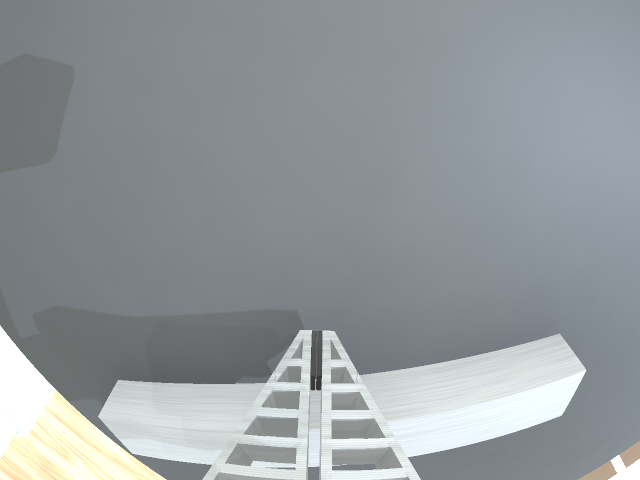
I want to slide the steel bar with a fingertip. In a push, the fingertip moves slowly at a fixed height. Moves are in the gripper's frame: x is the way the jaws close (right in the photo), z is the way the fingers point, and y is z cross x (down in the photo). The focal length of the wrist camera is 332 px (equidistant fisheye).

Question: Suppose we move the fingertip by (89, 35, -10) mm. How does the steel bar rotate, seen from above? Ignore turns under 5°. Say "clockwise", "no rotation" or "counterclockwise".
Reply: clockwise

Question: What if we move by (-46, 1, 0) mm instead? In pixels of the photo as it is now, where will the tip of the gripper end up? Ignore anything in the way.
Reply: (187, 333)
